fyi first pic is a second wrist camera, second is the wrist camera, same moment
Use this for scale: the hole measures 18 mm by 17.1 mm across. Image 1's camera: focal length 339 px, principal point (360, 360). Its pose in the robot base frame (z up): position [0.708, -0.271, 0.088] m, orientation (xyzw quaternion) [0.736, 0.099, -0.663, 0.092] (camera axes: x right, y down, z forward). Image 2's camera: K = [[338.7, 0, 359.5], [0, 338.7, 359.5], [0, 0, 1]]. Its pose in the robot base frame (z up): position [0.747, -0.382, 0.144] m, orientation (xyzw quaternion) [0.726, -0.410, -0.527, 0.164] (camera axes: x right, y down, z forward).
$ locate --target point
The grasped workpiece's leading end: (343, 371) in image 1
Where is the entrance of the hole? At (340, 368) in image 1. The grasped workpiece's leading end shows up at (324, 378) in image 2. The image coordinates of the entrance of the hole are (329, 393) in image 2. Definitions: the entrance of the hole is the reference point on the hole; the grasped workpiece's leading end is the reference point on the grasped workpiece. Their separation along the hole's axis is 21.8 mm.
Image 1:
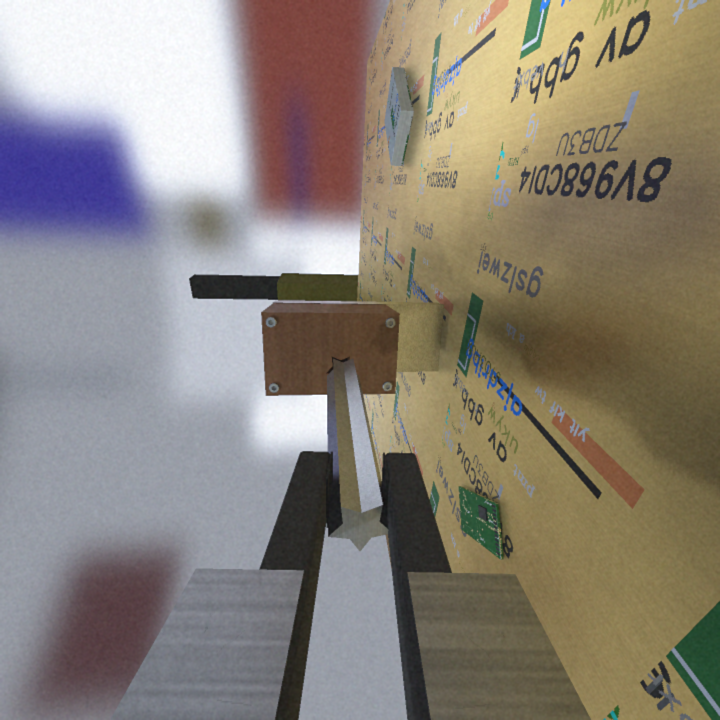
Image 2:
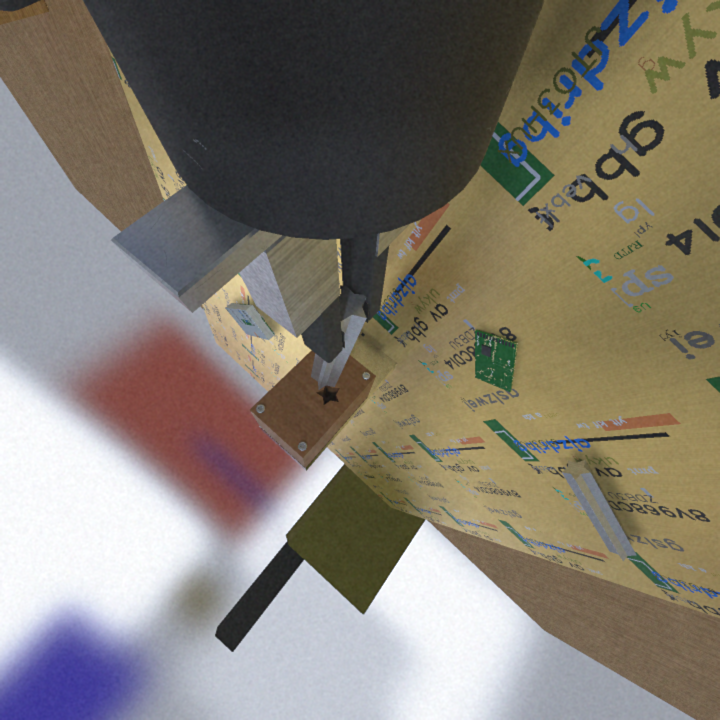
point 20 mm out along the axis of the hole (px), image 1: (342, 379)
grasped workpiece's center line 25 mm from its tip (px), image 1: (345, 392)
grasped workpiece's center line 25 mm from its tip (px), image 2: (328, 366)
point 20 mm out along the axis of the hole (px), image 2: (329, 384)
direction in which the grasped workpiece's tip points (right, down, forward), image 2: [-0.19, 0.35, 0.92]
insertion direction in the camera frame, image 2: [-0.11, 0.42, 0.90]
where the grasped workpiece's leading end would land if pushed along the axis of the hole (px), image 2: (323, 389)
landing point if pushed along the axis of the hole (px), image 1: (341, 360)
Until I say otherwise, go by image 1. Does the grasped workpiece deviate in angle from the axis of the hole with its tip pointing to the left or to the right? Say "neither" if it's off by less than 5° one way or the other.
neither
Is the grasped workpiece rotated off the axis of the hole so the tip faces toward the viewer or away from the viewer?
toward
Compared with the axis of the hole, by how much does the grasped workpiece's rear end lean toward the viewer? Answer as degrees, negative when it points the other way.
-6.6
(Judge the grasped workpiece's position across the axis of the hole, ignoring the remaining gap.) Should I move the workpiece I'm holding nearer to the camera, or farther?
I should move it farther.
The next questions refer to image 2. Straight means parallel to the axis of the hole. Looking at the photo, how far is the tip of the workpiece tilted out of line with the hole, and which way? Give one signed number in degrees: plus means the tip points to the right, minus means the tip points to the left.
-5.1°
